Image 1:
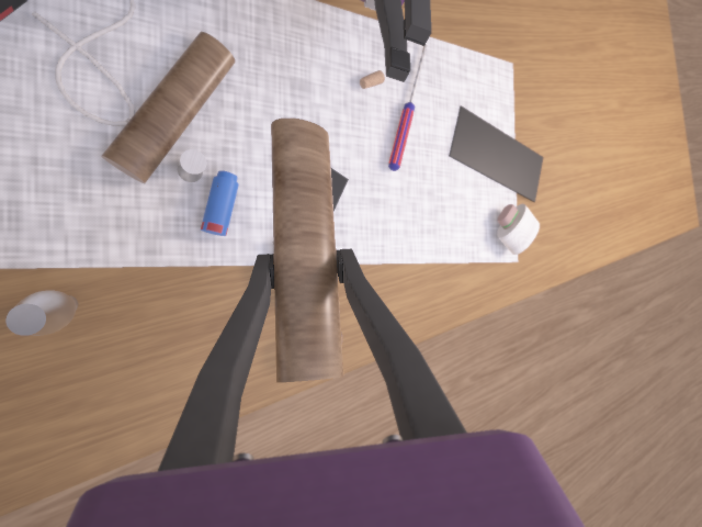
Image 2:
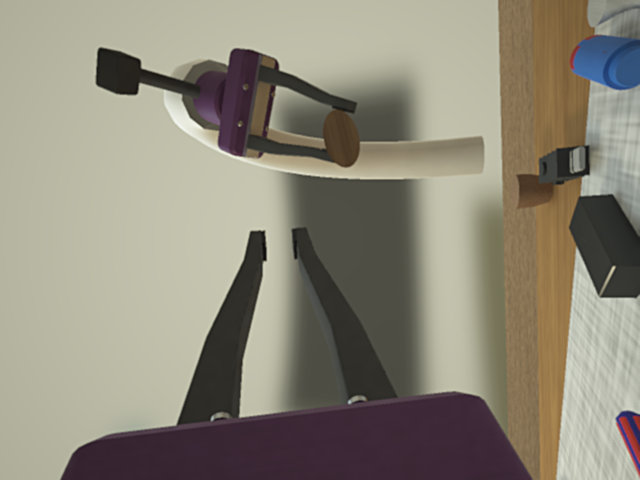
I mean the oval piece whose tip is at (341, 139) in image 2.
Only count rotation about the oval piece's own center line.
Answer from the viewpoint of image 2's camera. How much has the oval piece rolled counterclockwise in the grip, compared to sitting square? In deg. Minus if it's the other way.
29.7
